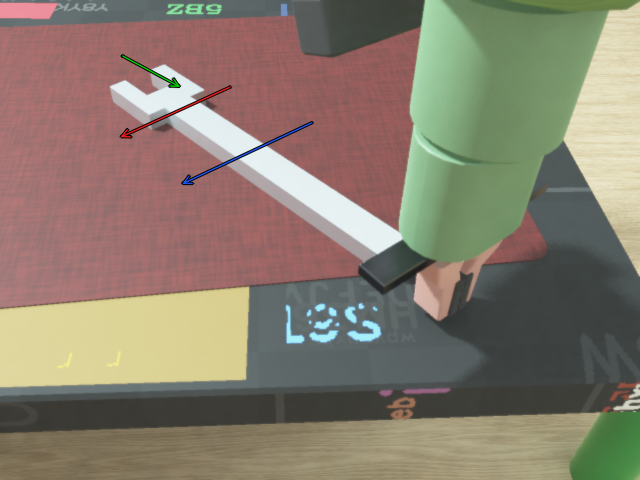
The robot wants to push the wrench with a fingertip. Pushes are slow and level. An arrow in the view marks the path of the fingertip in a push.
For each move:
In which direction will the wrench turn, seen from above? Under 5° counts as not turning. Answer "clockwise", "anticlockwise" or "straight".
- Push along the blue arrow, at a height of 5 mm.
clockwise
